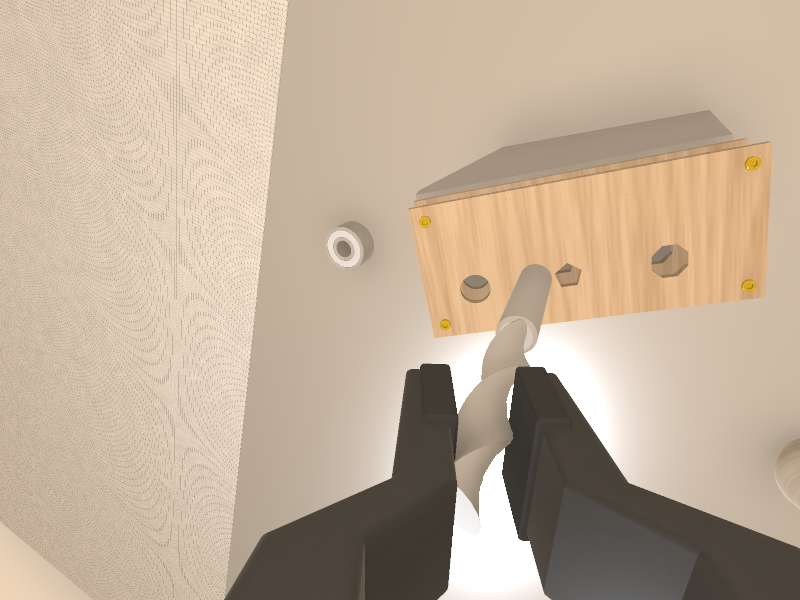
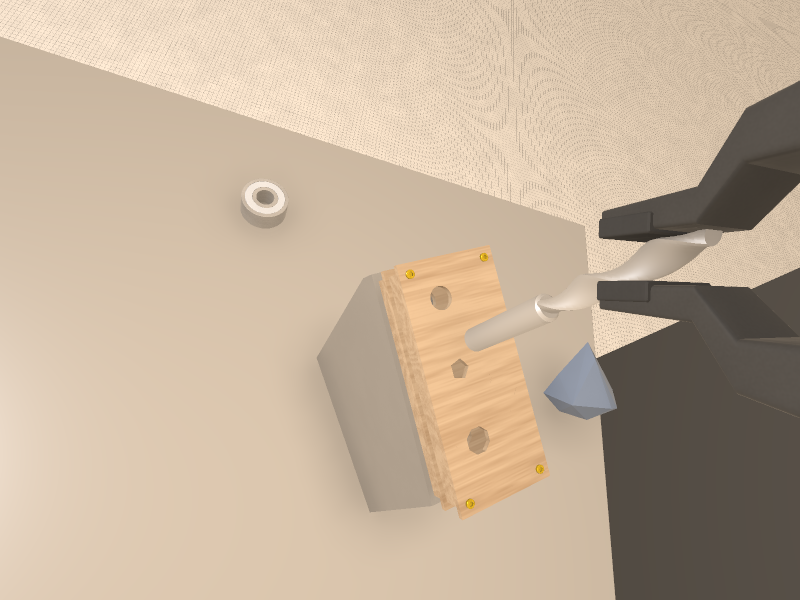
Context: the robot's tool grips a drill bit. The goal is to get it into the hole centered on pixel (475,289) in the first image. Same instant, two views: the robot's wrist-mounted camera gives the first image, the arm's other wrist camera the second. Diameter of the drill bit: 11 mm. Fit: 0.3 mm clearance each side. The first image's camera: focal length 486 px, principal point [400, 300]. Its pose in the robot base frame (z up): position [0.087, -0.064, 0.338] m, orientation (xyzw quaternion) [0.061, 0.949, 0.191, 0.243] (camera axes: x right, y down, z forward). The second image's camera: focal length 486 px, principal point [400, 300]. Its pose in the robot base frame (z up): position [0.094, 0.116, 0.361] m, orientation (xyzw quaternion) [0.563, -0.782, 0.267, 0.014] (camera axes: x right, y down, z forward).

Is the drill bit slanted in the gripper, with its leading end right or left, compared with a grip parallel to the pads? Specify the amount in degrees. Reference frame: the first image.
right, 20°

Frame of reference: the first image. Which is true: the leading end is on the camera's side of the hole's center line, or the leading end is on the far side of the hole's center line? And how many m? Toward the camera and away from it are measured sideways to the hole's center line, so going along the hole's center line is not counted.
camera's side, 0.0054 m

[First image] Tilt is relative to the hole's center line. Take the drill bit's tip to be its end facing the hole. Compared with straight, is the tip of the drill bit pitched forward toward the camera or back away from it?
The tip is pitched back away from the camera.

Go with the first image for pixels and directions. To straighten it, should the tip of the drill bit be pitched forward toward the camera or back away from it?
The tip should be pitched forward toward the camera.
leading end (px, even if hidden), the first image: [535, 278]
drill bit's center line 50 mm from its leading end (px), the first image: [516, 335]
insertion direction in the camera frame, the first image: [0.16, -0.37, 0.92]
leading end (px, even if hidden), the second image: [473, 340]
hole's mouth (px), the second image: [441, 297]
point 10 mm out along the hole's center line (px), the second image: [452, 295]
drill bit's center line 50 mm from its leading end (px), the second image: [547, 307]
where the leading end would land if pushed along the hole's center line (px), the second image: [461, 341]
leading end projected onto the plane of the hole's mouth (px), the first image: [533, 269]
